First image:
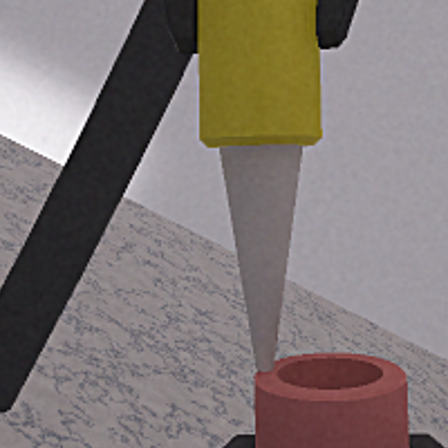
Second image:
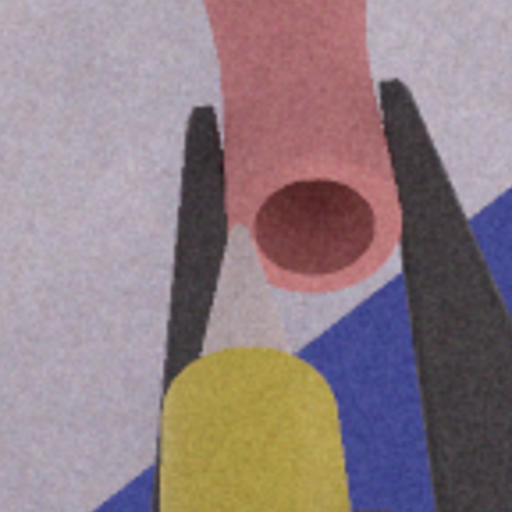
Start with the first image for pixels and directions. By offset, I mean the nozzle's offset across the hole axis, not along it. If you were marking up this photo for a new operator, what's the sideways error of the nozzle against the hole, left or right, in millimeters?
Left, 8 mm

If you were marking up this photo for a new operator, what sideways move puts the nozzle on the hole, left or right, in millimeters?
Right, 8 mm

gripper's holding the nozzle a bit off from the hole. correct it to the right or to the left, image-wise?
to the right

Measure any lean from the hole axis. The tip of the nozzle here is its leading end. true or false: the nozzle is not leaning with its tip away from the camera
true

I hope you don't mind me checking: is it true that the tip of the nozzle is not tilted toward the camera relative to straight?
No

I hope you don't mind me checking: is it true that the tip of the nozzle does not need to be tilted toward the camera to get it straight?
Yes

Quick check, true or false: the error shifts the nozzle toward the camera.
False

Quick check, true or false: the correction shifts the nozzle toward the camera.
True
